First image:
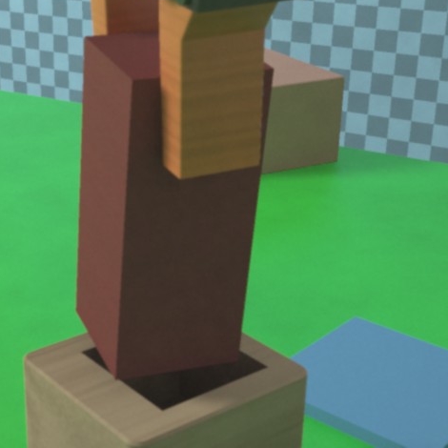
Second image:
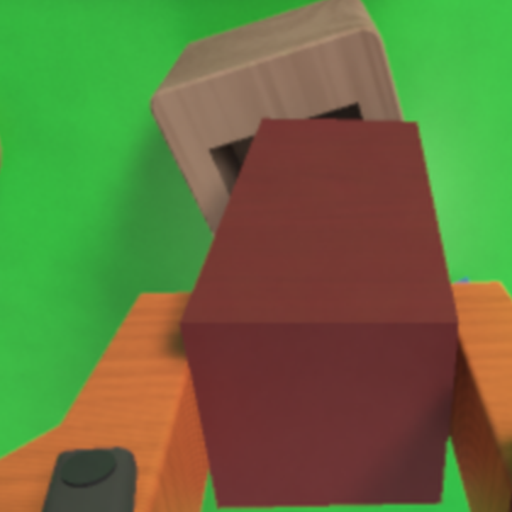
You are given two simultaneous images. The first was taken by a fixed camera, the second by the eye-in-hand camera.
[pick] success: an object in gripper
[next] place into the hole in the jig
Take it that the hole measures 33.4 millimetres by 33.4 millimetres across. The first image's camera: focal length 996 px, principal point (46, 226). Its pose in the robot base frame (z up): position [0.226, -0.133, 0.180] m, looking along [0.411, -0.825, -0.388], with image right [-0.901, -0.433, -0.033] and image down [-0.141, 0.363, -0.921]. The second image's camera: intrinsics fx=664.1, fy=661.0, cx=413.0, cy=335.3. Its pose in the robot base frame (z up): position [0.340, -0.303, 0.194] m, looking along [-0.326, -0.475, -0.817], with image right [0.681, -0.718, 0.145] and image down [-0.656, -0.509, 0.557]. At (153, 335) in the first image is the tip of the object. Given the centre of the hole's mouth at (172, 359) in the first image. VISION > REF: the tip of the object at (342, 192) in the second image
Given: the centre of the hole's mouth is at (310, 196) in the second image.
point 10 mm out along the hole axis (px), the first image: (173, 324)
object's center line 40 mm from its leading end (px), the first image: (164, 193)
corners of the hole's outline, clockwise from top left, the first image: (80, 351), (181, 315), (268, 367), (162, 411)
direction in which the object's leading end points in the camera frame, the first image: [-0.01, 0.89, 0.46]
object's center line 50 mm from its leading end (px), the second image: (333, 317)
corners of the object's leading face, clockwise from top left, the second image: (261, 118), (417, 121), (412, 256), (274, 255)
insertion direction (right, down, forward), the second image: [-0.14, -0.56, 0.82]
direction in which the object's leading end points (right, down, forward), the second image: [-0.06, -0.58, 0.81]
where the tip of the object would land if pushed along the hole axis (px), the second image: (341, 185)
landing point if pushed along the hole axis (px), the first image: (153, 347)
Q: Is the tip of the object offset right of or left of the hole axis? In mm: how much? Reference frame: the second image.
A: right, 7.2 mm
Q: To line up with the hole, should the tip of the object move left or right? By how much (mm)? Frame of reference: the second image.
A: left, 7.2 mm
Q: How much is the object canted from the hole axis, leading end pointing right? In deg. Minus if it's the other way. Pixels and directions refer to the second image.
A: +4.9
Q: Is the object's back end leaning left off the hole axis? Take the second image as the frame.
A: yes
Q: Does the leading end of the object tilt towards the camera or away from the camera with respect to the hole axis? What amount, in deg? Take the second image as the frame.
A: towards, 1.2°
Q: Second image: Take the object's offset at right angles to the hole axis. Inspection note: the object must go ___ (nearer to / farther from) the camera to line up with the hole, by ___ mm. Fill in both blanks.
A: Farther from, 1.9 mm
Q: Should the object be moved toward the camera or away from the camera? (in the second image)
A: away from the camera
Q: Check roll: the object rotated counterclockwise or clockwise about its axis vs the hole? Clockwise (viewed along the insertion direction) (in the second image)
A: clockwise
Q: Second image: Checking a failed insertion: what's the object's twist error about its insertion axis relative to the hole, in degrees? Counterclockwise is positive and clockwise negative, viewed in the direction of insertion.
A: -16.9°
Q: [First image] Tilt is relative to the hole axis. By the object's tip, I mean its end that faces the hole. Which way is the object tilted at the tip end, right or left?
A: Left
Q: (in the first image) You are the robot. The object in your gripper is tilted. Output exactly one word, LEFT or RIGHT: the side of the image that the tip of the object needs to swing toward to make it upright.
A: RIGHT
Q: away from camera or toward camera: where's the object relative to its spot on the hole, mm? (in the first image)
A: away from camera, 5.7 mm
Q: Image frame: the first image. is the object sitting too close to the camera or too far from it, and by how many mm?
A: too far from the camera, 5.7 mm
